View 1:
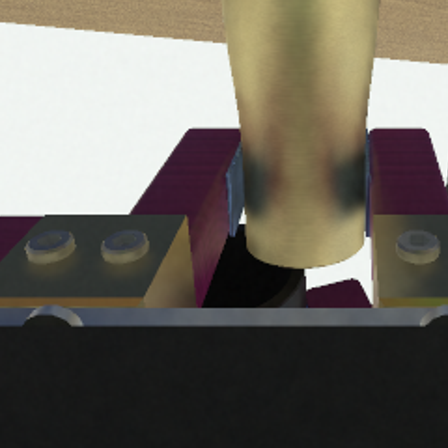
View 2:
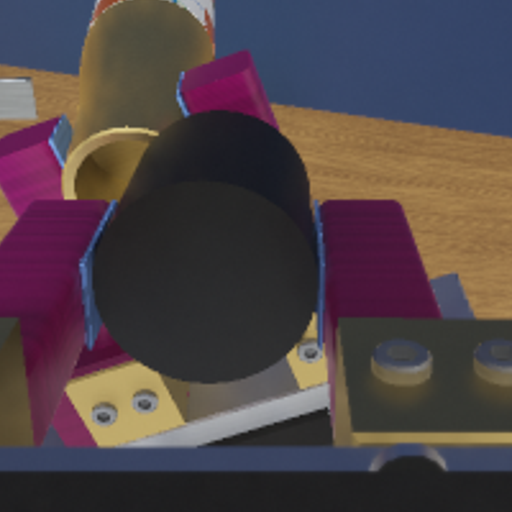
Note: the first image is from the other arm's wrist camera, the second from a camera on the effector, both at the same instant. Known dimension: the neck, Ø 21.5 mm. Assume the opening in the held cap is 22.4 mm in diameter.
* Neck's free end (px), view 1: (305, 242)
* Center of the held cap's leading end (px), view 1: (229, 268)
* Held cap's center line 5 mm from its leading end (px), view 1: (231, 290)
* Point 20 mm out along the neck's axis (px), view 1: (307, 339)
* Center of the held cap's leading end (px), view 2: (222, 194)
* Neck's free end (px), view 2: (131, 189)
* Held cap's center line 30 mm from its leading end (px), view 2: (205, 285)
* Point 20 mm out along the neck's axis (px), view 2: (120, 270)
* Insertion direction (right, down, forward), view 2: [-0.08, -0.54, 0.84]
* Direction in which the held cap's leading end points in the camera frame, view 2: [0.00, -0.34, 0.94]
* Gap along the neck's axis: 3.2 mm
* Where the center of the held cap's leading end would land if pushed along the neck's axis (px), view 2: (221, 183)
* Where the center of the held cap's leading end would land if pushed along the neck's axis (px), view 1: (228, 252)
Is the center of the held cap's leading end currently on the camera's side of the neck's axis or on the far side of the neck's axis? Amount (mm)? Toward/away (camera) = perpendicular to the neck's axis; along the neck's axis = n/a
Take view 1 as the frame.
Camera's side, 2.2 mm
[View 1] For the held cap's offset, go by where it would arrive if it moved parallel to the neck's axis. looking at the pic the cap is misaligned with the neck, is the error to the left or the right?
to the left
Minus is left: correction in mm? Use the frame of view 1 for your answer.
13.8 mm
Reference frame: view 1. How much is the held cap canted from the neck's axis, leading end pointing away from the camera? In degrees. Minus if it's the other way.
-13
